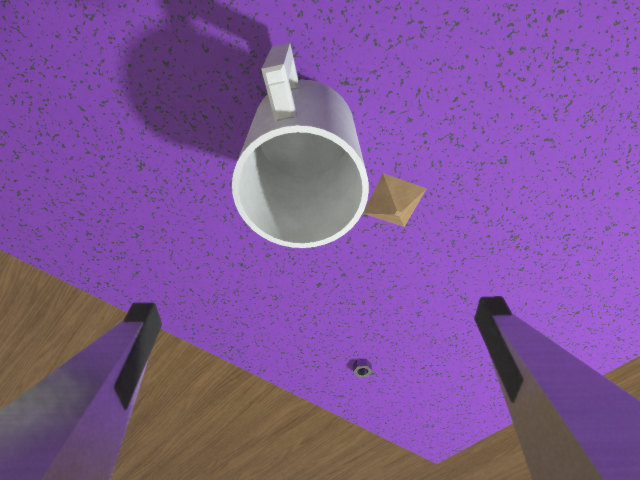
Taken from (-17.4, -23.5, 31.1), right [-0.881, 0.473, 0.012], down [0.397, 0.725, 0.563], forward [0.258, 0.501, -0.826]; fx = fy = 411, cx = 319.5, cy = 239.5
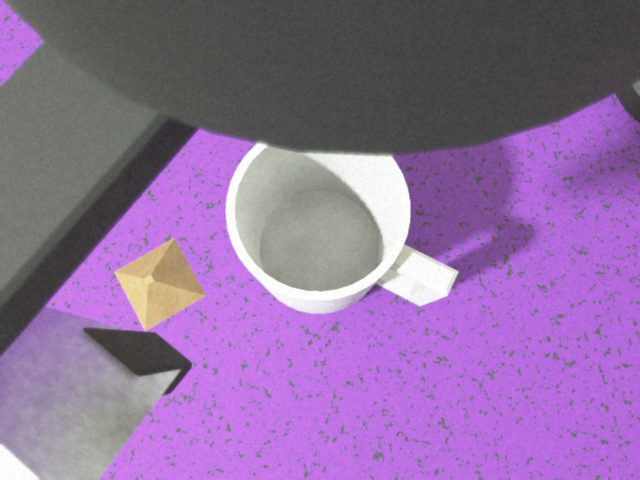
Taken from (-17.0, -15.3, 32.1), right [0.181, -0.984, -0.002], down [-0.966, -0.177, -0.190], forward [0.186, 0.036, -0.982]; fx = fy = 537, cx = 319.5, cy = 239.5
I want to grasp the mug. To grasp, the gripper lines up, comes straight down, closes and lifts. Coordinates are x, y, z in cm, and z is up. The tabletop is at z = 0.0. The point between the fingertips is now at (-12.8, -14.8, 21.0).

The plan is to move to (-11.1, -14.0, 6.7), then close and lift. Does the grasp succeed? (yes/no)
yes

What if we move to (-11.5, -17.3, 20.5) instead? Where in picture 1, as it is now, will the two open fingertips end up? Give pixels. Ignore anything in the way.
(80, 270) and (410, 264)

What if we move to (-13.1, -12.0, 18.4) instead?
(227, 310) and (479, 305)

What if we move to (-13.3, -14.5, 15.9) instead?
(208, 233) and (451, 229)

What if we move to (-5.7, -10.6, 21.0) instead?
(95, 433) and (342, 428)
